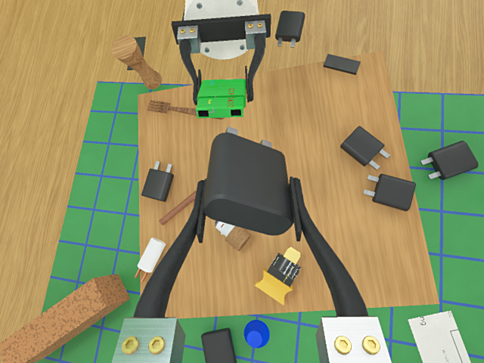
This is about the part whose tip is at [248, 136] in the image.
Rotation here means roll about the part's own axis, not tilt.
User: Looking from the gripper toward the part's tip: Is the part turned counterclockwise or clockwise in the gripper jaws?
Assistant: Clockwise
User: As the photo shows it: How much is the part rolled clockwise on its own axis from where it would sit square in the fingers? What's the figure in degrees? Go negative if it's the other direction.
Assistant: 27
